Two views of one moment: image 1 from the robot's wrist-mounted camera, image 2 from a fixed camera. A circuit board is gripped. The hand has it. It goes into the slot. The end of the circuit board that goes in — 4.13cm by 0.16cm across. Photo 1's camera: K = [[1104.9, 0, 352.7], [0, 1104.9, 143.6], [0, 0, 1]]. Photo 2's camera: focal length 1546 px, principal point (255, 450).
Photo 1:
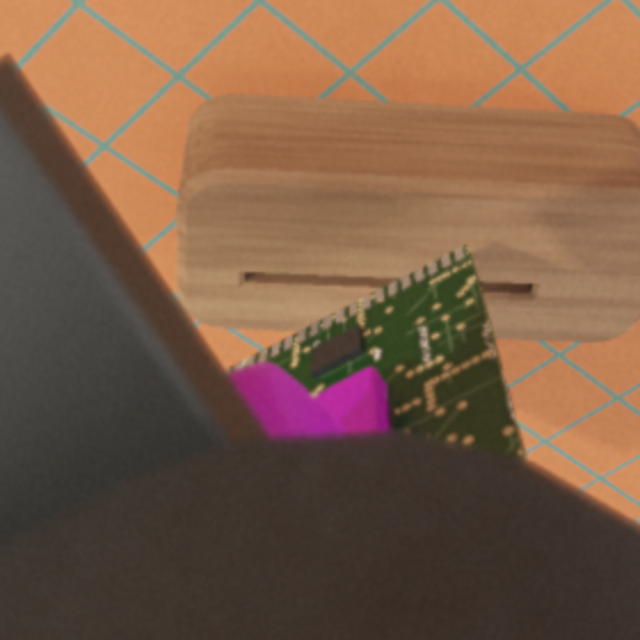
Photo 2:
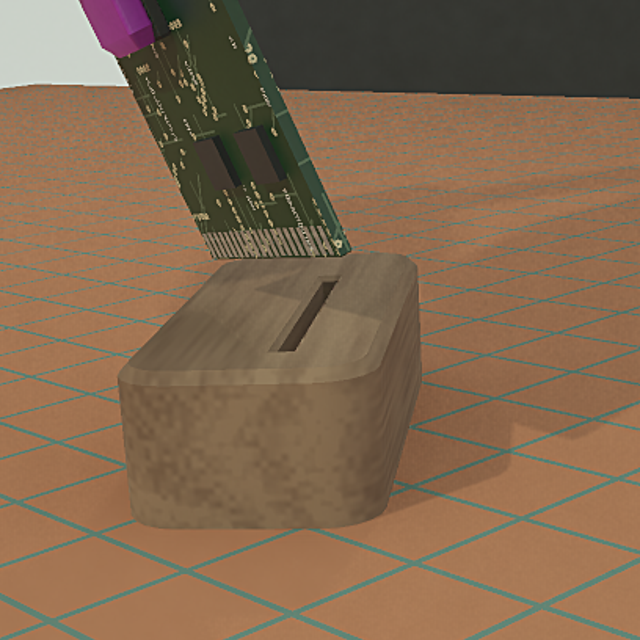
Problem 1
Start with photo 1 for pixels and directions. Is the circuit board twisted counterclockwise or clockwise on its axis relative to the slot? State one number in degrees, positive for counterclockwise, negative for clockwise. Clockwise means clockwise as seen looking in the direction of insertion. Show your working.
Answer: Across its leading end, its midline runs from (206, 384) to (467, 248)
Matched to the slot, that would run from (183, 306) to (484, 329)
So it's rolled about 34° counterclockwise
So: 34

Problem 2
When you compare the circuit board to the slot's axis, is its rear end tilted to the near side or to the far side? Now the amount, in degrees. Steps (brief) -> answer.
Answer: Leading end at (334, 318)
10 mm back along its center line: (333, 352)
If it were straight, that would be at (335, 375)
The difference has a component of 19.1 px to the near side
At about 5.24 px/mm, that's 19.1 / 5.24 = 3.6 mm
Its rear end leans asin(3.6 / 10) = 21° that way, so its leading end points to the far side
So: Near side, 21°

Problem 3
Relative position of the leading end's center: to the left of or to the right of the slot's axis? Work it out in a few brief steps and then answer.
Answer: Leading end at (334, 318), slot at (389, 286)
Gap along the axis ≈ 8.7 mm
Pushed straight in, it lands at (333, 272)
Its miss has a component of 55.5 px left
Scale that way ≈ 7.0 px/mm
Offset = 55.5 / 7.0 = 7.9 mm
So: Left

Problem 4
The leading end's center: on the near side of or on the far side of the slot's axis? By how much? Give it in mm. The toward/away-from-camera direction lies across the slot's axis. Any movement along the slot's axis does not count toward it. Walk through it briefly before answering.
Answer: Photo 1: leading end at (334, 318), slot at (389, 286)
Photo 2: leading end at (276, 256), slot at (308, 309)
Let g be the gap along the axis, d the offset away from photo 1's camera, and s the offset to the right in photo 1
s ≈ -7.9 mm
In photo 1 it looks 3.7 mm out along the axis: 0.71 g + 0.7 d + 0.02 s = 3.7
In photo 2 it looks -3.5 mm across the axis (right is positive): 1.0 d + 0.03 s = -3.5
Solving: g = 8.7 mm, d = -3.3 mm
So: Near side, 3.3 mm

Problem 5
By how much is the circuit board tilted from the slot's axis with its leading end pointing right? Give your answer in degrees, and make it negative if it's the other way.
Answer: 1

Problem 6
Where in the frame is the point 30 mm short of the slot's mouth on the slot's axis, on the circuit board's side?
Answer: (403, 461)

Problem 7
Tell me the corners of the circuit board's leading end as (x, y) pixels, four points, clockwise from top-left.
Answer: (203, 380), (465, 243), (470, 253), (209, 389)

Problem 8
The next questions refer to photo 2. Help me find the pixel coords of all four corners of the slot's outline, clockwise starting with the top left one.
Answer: (322, 276), (337, 276), (291, 350), (274, 350)

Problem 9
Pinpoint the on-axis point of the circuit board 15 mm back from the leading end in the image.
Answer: (223, 144)

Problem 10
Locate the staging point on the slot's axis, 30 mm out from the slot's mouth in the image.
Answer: (293, 72)

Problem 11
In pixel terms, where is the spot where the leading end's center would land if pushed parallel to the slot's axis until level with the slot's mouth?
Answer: (281, 325)
